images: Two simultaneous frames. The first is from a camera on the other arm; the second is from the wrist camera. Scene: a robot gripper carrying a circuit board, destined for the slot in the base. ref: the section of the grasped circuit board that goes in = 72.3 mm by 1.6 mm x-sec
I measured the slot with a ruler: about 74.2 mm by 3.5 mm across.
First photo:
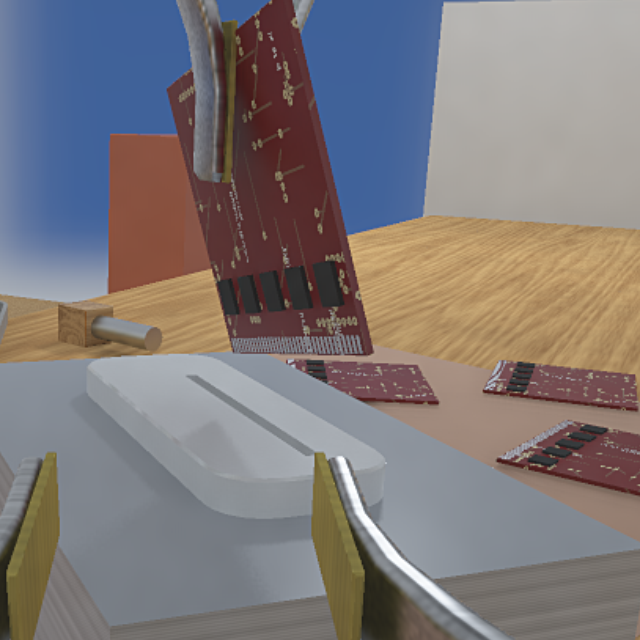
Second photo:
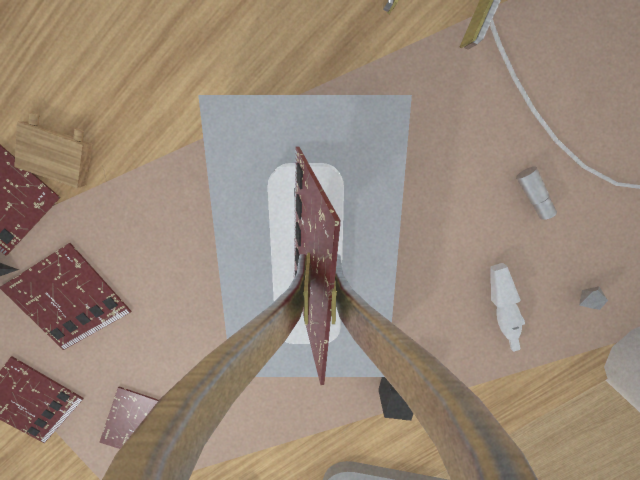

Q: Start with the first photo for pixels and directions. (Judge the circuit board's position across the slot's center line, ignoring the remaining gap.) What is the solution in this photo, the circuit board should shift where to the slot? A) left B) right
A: A
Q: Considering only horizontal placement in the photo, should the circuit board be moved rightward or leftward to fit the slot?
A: It should be moved leftward.
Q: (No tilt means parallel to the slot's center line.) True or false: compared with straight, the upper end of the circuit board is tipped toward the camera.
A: False
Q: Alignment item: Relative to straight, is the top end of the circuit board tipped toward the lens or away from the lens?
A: The top end is tipped 6° away from the lens.
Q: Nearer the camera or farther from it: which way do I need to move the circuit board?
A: Farther from it.
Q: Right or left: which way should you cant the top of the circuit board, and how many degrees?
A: Right, 17 degrees
